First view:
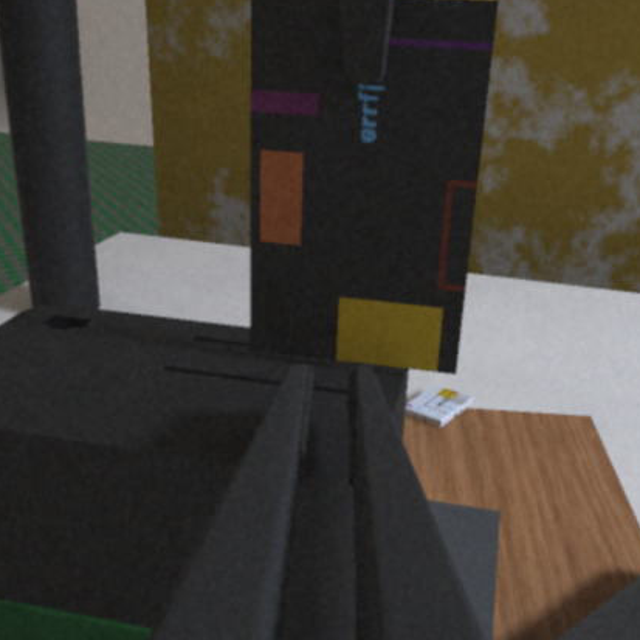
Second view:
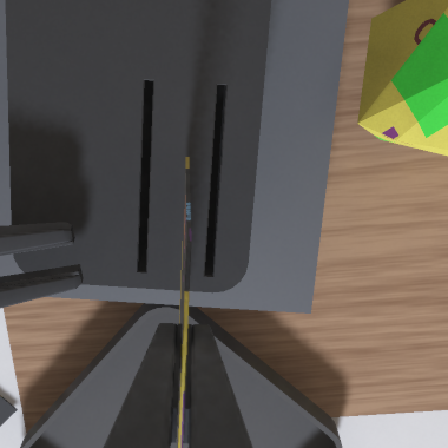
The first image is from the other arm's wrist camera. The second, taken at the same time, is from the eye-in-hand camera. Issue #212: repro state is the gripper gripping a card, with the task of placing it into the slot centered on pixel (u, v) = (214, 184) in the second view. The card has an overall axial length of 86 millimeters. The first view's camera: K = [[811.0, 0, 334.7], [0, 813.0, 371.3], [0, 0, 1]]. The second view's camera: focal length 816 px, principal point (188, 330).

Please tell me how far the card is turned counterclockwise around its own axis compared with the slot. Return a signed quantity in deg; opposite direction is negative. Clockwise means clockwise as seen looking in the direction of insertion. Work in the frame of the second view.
1
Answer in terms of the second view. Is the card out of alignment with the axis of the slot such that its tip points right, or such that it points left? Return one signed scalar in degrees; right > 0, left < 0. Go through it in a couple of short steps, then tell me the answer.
Tip at (183, 248)
50 mm back along its center line: (183, 308)
If it were straight, that would be at (176, 308)
The difference has a component of 7.3 px right
At about 4.18 px/mm, that's 7.3 / 4.18 = 1.7 mm
Its tail end leans asin(1.7 / 50) = 2° that way, so its tip points left
=> -2
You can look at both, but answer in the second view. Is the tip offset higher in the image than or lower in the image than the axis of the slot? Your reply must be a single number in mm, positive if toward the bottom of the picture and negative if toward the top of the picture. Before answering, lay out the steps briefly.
Tip at (183, 248), slot at (214, 184)
Gap along the axis ≈ 2.4 mm
Pushed straight in, it lands at (183, 246)
Its miss has a component of 61.8 px toward the bottom of the picture
Scale that way ≈ 3.33 px/mm
Offset = 61.8 / 3.33 = 18.6 mm
=> 18.6
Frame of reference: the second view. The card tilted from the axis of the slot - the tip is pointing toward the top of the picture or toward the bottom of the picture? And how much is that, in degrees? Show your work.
Tip at (183, 248)
50 mm back along its center line: (183, 308)
If it were straight, that would be at (176, 308)
The difference has a component of 0.3 px toward the bottom of the picture
At about 3.91 px/mm, that's 0.3 / 3.91 = 0.1 mm
Its tail end leans asin(0.1 / 50) = 0° that way
=> 0°
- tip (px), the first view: (351, 361)
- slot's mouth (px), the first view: (287, 349)
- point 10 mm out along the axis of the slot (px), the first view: (288, 314)
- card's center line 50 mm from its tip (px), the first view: (362, 163)
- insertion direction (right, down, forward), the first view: [-0.04, 0.90, 0.43]
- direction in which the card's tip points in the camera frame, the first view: [-0.04, 0.92, 0.40]
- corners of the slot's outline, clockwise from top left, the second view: (217, 84), (226, 85), (212, 276), (204, 275)
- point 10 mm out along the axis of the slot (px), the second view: (214, 192)
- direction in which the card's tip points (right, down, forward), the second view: [-0.01, -0.38, 0.93]
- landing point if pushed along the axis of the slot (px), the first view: (350, 369)
